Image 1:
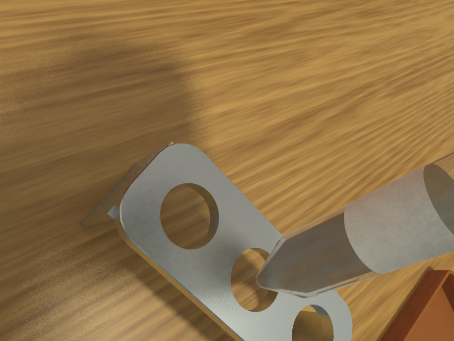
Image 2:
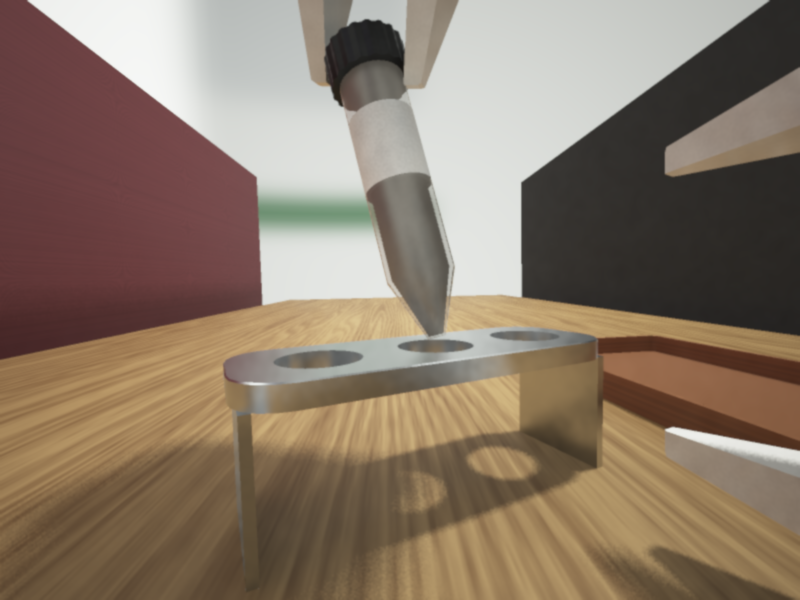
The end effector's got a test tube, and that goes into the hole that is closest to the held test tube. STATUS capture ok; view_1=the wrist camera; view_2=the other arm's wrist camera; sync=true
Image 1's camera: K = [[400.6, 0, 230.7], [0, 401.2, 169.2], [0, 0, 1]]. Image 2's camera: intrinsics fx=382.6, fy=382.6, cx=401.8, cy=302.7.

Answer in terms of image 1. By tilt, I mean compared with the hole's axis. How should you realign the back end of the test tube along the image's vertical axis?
Tilt it down
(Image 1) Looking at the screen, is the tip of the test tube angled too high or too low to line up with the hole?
Too low
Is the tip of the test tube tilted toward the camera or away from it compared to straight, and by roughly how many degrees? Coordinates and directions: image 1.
Toward the camera, 4°
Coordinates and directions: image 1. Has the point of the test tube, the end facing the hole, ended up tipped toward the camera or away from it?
Toward the camera
